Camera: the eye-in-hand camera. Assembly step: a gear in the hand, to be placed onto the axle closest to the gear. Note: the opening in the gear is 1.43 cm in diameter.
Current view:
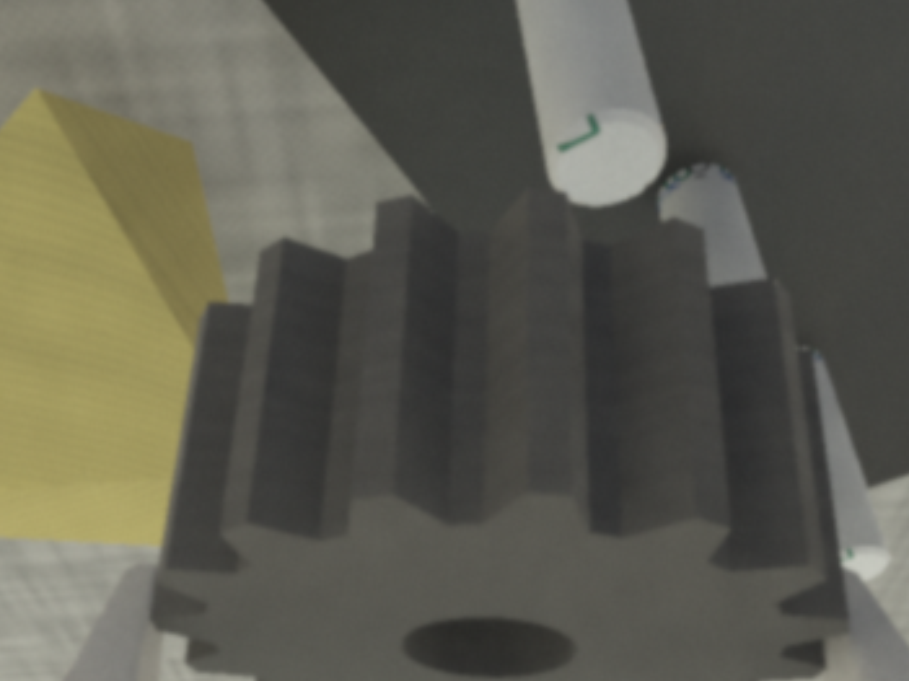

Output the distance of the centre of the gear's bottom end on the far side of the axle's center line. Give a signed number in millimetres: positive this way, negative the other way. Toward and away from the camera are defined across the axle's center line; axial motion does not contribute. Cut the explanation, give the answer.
-9.3

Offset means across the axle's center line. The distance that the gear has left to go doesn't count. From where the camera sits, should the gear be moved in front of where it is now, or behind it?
behind

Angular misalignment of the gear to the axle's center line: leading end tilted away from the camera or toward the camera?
toward

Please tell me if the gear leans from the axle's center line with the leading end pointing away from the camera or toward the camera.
toward

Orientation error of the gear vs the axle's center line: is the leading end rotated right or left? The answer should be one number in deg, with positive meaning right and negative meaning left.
7

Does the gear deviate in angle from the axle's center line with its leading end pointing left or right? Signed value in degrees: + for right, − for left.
7

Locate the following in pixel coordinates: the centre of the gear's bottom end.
(493, 402)

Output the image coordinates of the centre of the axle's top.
(607, 164)

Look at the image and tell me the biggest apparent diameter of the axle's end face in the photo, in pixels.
104 px

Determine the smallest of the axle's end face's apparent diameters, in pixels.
78 px

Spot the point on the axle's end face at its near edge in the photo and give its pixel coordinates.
(603, 124)

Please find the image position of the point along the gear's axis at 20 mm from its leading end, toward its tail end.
(489, 607)

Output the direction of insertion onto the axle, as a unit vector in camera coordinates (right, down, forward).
[-0.04, -0.83, 0.55]

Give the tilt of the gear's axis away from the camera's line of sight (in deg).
57 degrees

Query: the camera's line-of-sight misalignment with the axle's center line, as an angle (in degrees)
41 degrees

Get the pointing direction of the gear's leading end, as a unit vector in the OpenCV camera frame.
[0.06, -0.89, 0.45]

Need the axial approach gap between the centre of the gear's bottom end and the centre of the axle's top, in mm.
38.7 mm

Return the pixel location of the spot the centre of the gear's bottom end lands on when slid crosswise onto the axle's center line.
(669, 431)

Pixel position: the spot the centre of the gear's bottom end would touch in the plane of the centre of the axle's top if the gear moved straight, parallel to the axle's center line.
(460, 130)

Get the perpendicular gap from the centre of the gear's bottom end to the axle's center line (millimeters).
18.0 mm
